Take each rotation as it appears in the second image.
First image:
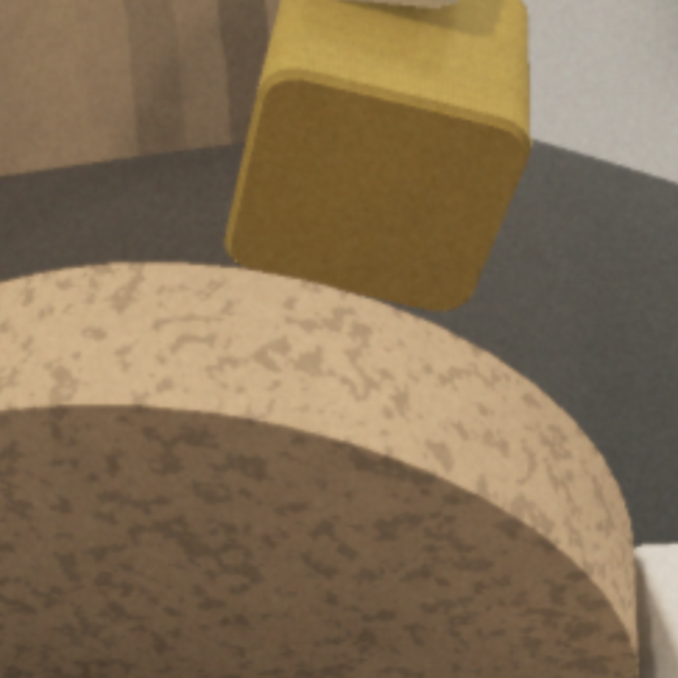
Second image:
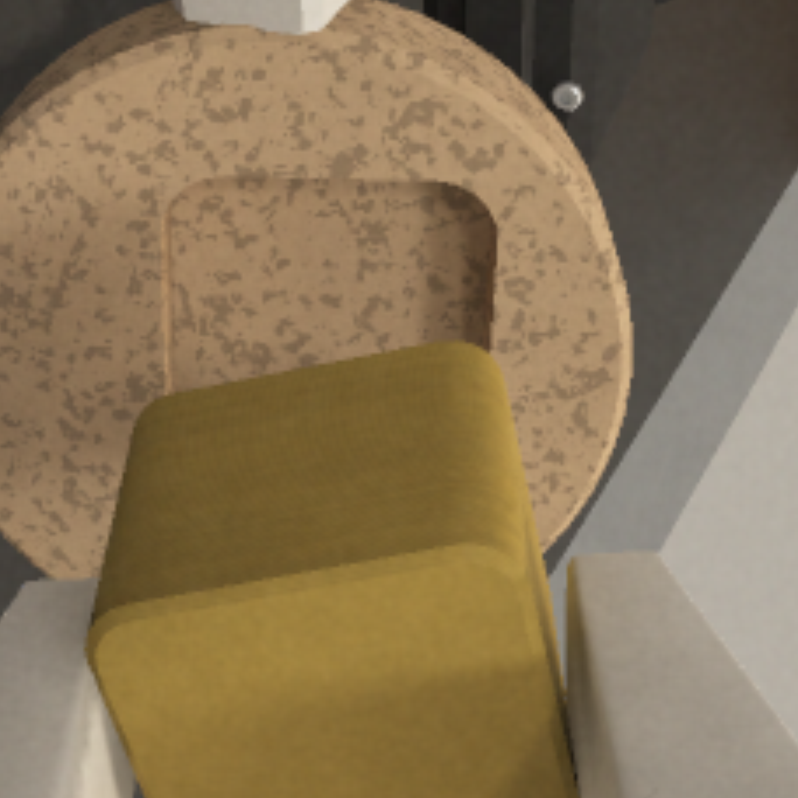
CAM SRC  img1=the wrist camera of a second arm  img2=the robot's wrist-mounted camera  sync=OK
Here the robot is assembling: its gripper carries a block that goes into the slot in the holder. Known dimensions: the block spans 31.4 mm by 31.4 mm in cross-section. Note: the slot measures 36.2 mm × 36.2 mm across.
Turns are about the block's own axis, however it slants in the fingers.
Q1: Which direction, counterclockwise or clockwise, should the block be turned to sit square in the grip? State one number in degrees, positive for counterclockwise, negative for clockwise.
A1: -10
